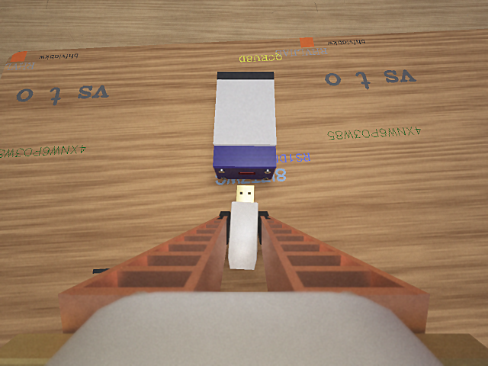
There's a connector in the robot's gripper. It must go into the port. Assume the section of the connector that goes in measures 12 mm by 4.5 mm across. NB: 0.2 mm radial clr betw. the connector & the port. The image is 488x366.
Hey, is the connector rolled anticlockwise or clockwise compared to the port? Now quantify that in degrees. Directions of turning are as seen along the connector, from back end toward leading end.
0°
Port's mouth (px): (246, 173)
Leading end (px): (245, 186)
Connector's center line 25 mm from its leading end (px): (244, 223)
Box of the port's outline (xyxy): [238, 172, 255, 174]
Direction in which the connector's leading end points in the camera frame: [0.04, -0.94, 0.33]
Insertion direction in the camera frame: [0.01, -0.96, 0.30]
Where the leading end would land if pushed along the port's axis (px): (245, 170)
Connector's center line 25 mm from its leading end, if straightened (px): (245, 223)
